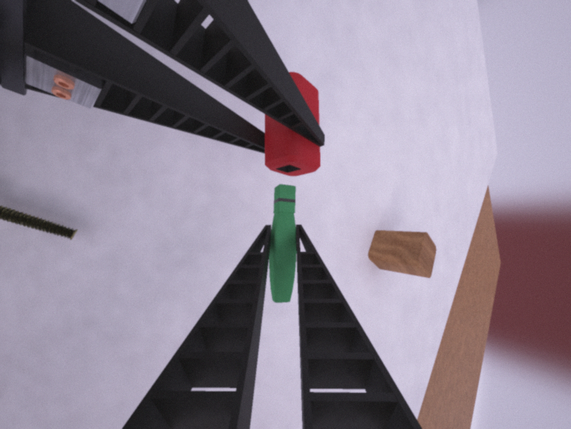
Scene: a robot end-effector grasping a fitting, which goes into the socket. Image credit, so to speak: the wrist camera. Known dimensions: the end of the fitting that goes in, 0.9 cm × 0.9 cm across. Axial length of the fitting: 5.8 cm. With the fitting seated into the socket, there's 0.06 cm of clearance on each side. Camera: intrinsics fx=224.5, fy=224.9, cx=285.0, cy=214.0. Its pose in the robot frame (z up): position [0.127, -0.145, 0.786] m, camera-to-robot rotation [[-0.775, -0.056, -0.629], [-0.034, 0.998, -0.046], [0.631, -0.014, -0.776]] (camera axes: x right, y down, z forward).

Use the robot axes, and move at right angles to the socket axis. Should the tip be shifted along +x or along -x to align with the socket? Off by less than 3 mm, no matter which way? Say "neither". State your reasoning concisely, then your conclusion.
Move right ≈ 2.0 mm, along [-0.77, -0.05, 0.64]
Move farther from the camera ≈ 0.4 mm, along [-0.64, 0.06, -0.77]
x: 2.0 × -0.77 + 0.4 × -0.64 = -1.8 mm
So: neither
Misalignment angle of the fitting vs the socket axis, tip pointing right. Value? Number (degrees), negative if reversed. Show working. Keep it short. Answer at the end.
Tip at [284, 186]
50 mm back along its center line: [281, 284]
If it were straight, that would be at [285, 284]
The difference has a component of 4.2 px left
At about 1.99 px/mm, that's 4.2 / 1.99 = 2.1 mm
Its back end leans asin(2.1 / 50) = 2° that way, so its tip points right
So: 2
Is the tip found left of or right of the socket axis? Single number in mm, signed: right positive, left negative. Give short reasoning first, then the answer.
Tip at [284, 186], socket at [288, 169]
Gap along the axis ≈ 9.7 mm
Pushed straight in, it lands at [284, 168]
Its miss has a component of 3.8 px left
Scale that way ≈ 1.88 px/mm
Offset = 3.8 / 1.88 = 2.0 mm
So: -2.0
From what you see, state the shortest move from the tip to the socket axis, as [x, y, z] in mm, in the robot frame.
[-1.8, -0.1, 0.9]
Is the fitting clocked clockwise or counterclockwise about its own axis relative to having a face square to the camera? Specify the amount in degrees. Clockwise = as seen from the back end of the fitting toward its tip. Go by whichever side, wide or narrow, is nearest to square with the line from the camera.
Unclear from this view: probably between 29 degrees clockwise and 1 degree clockwise. I'd look again from closer, or from another side.
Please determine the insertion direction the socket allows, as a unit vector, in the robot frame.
[0.00, -1.00, -0.07]
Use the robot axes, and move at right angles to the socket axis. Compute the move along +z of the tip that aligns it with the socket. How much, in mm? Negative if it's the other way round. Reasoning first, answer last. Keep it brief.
Move right ≈ 2.0 mm, along [-0.77, -0.05, 0.64]
Move farther from the camera ≈ 0.4 mm, along [-0.64, 0.06, -0.77]
z: 2.0 × 0.64 + 0.4 × -0.77 = 1.0 mm
So: 1.0
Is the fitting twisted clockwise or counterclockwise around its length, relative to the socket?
Counterclockwise
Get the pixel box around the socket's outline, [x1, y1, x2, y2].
[274, 164, 302, 172]
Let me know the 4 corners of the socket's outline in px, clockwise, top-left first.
[274, 168], [289, 164], [302, 169], [287, 172]
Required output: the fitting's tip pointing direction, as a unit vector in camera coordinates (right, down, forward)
[0.03, -0.99, 0.13]
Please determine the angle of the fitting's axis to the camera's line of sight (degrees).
76 degrees
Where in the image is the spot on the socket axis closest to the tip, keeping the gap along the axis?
[288, 186]
